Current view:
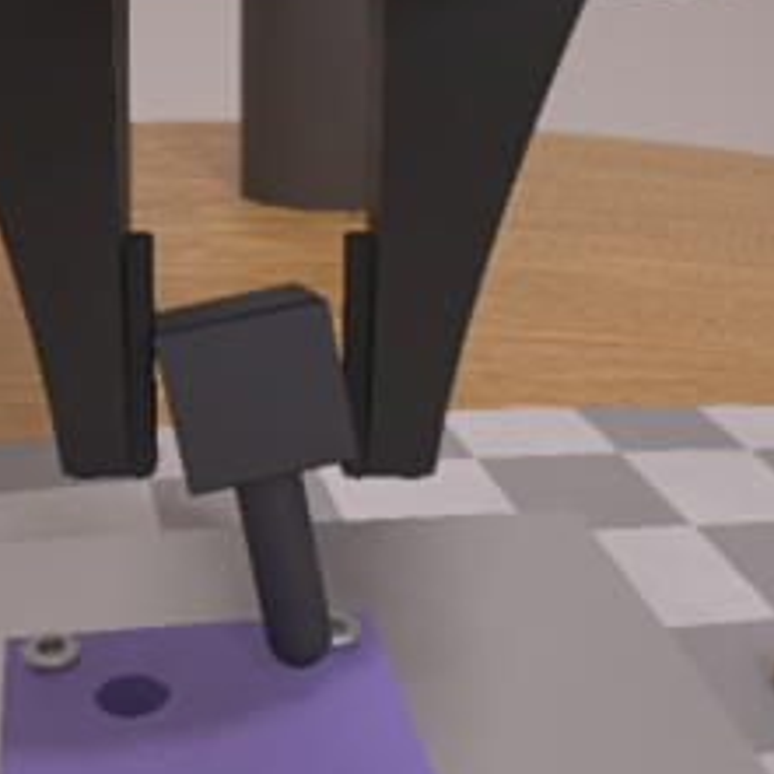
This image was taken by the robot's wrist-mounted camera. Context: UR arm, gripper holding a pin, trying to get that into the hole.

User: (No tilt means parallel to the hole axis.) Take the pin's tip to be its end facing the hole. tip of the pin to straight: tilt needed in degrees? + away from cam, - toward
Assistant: +10°
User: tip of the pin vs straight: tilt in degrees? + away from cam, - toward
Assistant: -10°
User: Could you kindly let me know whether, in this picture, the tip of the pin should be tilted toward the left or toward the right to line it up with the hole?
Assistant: The tip should be tilted toward the left.
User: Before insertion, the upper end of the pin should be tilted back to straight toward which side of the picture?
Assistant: Right
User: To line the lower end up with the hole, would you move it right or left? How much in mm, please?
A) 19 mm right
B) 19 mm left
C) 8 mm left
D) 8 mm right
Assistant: B
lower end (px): (305, 664)
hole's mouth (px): (131, 693)
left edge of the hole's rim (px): (94, 693)
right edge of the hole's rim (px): (168, 692)
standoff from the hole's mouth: 4 mm
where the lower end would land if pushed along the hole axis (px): (304, 691)
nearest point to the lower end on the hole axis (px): (129, 666)
